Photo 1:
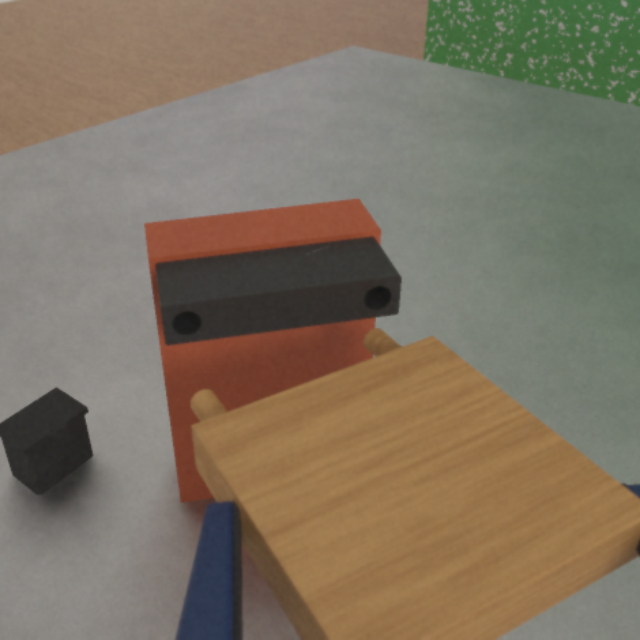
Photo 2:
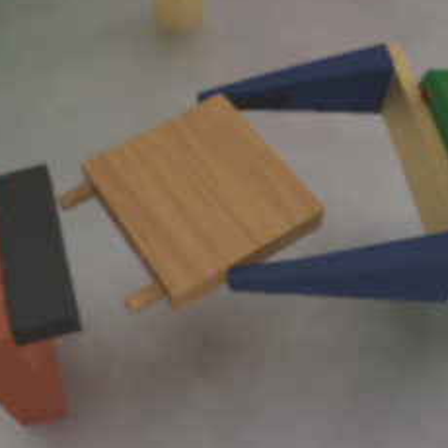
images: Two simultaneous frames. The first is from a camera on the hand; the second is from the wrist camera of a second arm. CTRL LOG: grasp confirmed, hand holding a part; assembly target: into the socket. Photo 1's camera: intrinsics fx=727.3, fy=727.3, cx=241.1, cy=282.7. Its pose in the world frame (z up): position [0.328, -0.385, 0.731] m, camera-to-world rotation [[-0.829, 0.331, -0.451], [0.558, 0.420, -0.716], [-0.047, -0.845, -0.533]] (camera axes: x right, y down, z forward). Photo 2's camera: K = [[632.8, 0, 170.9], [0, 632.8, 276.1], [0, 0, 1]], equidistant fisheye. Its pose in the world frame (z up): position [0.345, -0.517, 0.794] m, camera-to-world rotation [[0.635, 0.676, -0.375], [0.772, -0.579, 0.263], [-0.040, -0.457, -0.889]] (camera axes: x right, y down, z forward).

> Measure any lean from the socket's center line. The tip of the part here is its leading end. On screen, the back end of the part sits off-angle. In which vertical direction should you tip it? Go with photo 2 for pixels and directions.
Down
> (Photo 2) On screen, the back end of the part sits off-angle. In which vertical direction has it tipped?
Up
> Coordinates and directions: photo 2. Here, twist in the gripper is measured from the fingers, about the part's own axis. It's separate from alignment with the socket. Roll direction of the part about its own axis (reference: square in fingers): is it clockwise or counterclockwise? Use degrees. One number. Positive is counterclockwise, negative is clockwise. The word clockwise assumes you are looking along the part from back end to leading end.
0
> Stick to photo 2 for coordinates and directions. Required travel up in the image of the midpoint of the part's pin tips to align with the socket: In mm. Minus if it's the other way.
5.2
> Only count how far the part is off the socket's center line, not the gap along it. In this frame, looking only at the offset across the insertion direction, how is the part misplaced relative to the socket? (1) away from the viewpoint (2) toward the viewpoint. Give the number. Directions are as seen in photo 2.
1
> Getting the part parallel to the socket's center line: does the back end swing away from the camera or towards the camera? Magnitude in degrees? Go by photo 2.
9° towards
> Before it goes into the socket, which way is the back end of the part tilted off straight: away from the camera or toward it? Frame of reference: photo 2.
The back end is tilted 9° away from the camera.
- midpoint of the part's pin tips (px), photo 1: (290, 366)
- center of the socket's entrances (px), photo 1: (283, 310)
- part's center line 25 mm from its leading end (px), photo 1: (357, 439)
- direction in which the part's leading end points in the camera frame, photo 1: [-0.45, -0.46, 0.77]
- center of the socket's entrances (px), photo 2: (63, 242)
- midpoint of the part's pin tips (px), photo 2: (92, 253)
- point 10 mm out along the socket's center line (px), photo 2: (97, 233)
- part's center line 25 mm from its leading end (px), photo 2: (164, 214)
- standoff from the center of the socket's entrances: 7.0 mm
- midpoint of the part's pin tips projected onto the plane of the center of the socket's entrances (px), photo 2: (69, 259)
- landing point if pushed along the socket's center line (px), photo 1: (283, 347)
